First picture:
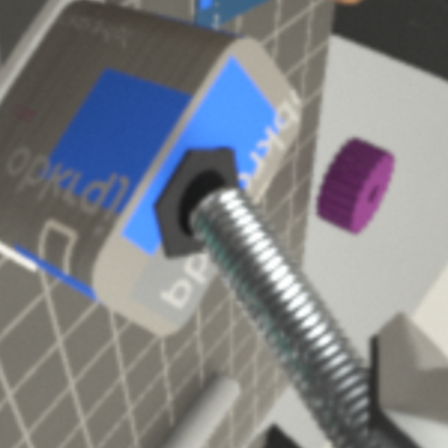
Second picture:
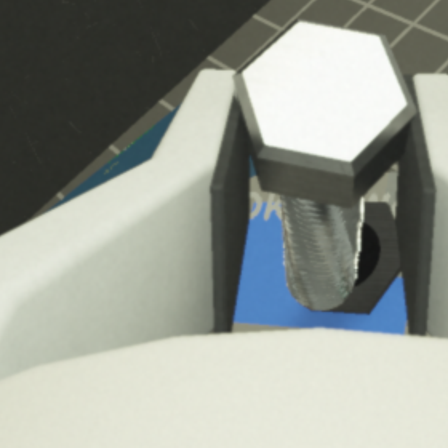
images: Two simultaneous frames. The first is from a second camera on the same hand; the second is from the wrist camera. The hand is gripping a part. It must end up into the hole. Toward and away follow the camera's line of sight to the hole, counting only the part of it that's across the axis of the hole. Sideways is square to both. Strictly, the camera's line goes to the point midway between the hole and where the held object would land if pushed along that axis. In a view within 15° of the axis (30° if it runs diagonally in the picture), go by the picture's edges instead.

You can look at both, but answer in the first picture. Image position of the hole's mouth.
[202, 203]
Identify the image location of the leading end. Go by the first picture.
[219, 210]
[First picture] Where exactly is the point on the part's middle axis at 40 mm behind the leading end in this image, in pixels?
[343, 395]
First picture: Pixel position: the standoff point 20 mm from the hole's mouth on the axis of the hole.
[286, 239]
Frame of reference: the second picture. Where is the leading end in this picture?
[320, 278]
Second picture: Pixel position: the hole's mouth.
[347, 254]
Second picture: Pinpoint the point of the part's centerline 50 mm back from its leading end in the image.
[322, 147]
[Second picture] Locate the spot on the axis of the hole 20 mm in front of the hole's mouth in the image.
[297, 211]
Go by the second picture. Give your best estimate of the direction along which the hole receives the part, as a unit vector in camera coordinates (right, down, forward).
[0.42, 0.52, 0.74]
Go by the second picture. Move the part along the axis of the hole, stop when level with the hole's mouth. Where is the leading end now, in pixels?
[346, 297]
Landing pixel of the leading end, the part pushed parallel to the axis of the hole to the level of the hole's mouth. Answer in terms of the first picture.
[177, 191]
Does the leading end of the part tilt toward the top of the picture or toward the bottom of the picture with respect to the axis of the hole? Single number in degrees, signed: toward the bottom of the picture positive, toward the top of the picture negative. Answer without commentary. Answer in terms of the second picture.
16
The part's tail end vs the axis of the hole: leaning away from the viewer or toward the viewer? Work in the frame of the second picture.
toward
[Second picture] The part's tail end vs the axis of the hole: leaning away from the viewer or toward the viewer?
toward
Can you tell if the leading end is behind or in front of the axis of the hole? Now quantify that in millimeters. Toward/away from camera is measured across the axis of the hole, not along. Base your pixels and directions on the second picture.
in front, 5.5 mm
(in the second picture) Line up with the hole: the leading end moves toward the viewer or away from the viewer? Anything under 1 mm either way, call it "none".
away
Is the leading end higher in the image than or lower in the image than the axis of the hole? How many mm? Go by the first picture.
higher, 0.1 mm
